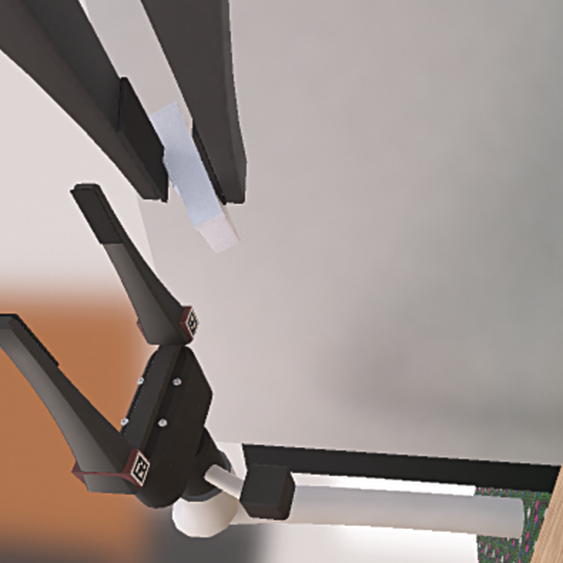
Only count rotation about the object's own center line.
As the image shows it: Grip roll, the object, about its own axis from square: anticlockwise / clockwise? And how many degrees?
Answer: Anticlockwise, 26 degrees
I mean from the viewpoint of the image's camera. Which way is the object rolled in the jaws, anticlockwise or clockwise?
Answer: Anticlockwise
